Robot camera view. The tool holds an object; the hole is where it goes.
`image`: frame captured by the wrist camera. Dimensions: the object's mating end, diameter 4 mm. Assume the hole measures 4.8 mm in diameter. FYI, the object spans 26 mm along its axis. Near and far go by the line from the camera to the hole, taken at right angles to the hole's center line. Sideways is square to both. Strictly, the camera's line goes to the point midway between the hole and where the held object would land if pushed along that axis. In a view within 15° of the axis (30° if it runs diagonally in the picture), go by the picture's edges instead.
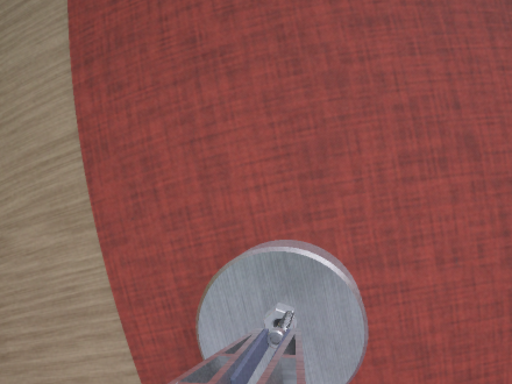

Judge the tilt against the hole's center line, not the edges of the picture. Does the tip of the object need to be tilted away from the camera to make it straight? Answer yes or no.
yes
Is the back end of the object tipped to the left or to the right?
left
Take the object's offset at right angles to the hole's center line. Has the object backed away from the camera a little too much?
No
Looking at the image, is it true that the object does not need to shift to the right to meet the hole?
Yes
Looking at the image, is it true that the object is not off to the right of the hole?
No
